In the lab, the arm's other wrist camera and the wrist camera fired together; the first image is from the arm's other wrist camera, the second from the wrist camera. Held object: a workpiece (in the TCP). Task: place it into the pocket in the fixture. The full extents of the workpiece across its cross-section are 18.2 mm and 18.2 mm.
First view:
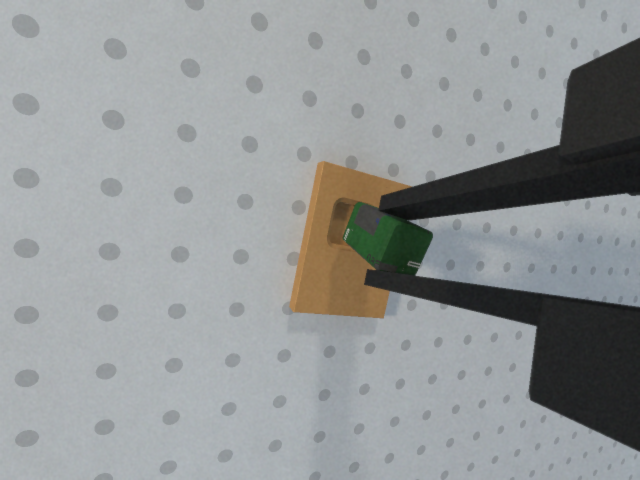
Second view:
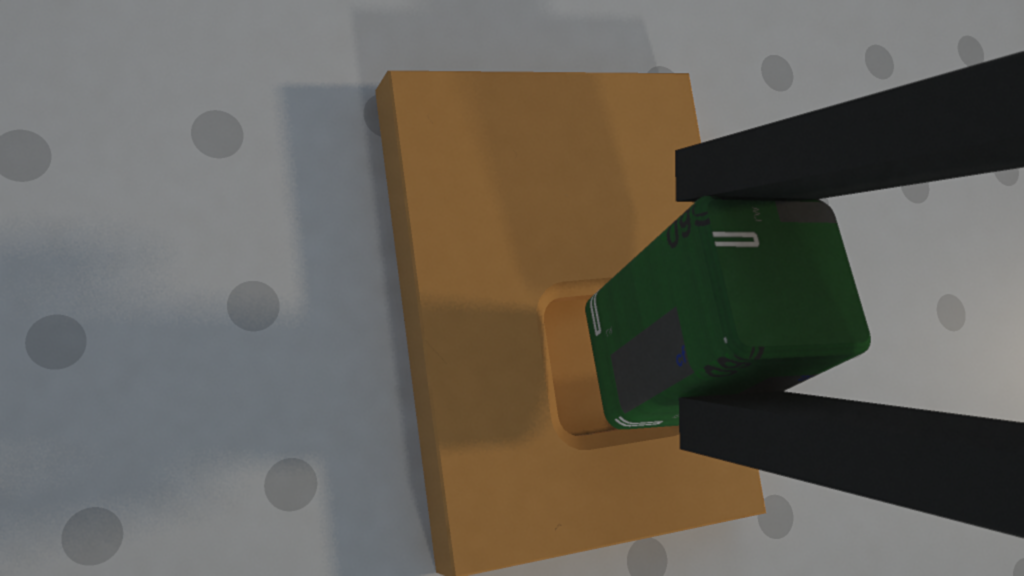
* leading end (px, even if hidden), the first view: (365, 225)
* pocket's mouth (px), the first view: (353, 226)
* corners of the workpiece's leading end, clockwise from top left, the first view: (356, 202), (387, 213), (373, 246), (343, 238)
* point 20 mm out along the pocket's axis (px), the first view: (375, 230)
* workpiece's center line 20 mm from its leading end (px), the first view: (389, 241)
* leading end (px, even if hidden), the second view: (653, 361)
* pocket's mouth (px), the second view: (619, 359)
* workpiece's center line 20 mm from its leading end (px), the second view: (733, 307)
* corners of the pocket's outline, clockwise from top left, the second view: (546, 297), (667, 285), (689, 419), (567, 438)
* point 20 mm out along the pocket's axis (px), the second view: (695, 342)
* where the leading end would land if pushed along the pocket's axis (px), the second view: (617, 368)
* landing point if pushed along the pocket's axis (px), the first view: (354, 223)
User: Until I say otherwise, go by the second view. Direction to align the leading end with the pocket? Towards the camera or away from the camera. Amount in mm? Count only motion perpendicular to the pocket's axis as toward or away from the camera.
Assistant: 0.7 mm away
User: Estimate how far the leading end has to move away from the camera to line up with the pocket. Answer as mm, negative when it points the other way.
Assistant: 0.7
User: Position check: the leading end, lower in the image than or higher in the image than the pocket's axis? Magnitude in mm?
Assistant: 1.2 mm lower
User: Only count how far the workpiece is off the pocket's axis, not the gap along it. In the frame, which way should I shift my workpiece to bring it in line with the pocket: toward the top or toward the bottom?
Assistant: top
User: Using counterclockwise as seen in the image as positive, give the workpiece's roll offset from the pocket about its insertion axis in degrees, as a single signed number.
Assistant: -4.2
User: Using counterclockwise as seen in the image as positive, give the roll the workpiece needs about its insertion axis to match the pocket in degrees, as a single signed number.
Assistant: 4.2
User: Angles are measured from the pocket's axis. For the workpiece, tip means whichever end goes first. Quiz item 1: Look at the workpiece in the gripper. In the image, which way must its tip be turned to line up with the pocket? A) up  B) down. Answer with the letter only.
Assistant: A
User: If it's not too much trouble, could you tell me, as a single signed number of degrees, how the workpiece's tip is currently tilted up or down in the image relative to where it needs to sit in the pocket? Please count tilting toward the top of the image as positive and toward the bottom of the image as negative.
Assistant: -11.8°
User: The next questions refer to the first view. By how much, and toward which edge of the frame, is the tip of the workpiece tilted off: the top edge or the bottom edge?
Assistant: 11.9° toward the top edge
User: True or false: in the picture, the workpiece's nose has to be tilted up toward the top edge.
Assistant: False
